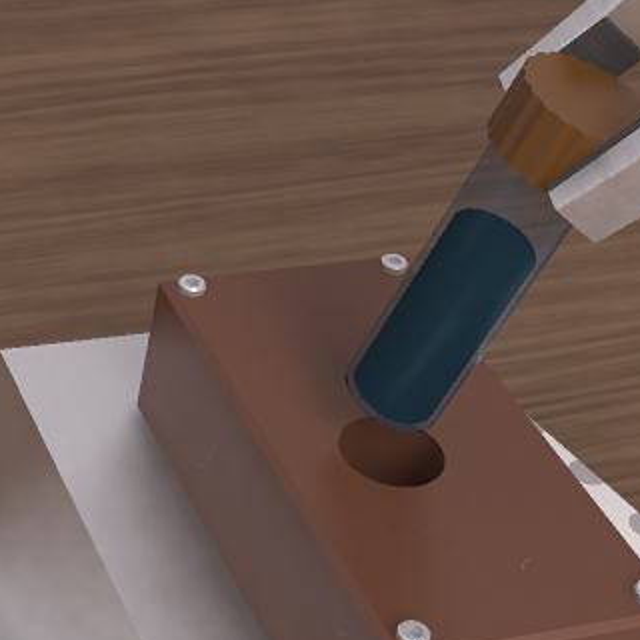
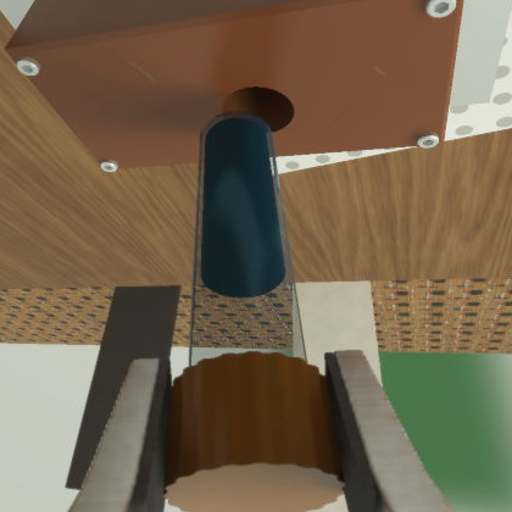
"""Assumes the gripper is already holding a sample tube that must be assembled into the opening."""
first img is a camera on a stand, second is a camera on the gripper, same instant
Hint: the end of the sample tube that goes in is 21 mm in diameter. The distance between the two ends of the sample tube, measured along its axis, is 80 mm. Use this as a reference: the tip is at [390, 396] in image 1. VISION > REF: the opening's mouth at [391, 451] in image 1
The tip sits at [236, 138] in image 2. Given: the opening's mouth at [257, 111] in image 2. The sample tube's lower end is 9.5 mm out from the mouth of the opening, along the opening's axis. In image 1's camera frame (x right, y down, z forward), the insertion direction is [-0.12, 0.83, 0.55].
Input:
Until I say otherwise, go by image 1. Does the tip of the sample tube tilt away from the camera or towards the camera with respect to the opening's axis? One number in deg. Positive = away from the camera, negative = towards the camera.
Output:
1
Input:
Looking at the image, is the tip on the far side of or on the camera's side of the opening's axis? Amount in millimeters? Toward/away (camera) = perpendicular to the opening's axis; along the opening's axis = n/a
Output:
Far side, 4.9 mm
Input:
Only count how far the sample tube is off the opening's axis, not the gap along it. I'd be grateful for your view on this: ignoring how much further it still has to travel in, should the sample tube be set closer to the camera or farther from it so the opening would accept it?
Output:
closer
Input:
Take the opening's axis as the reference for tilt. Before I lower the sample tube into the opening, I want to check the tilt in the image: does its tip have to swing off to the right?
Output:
Yes
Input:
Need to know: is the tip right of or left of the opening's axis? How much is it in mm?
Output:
Left, 3.1 mm
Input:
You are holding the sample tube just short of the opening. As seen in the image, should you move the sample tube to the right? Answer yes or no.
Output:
Yes
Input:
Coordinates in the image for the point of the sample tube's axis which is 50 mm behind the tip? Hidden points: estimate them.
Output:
[509, 218]
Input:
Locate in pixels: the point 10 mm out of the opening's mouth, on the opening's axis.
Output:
[402, 413]
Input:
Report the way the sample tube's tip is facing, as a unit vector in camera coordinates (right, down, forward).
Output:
[-0.35, 0.72, 0.60]
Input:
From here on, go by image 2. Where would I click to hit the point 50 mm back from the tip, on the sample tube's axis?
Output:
[244, 300]
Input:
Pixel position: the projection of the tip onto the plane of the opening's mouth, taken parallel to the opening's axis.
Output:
[238, 113]
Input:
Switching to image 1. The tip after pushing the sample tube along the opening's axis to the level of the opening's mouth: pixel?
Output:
[380, 432]
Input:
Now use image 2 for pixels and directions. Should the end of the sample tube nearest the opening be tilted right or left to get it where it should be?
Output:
right
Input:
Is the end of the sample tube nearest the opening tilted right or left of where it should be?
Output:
left
